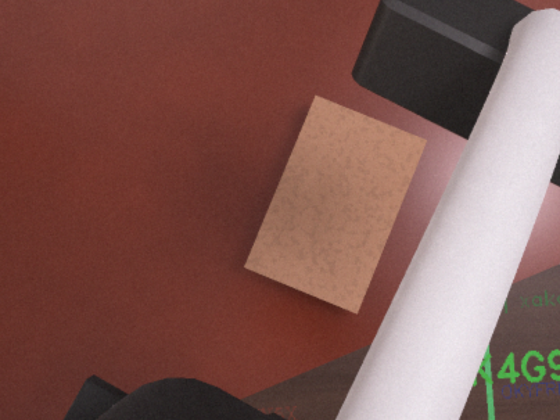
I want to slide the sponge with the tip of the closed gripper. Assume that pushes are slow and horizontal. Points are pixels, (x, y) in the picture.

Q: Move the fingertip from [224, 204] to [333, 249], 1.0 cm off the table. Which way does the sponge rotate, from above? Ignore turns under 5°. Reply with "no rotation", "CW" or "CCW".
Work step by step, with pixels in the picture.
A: In the picture, it goes mostly right.
The center of mass is at [336, 204].
The push's line passes below the center of mass.
Pushing right, below the center of mass, turns it counterclockwise.
Answer: CCW
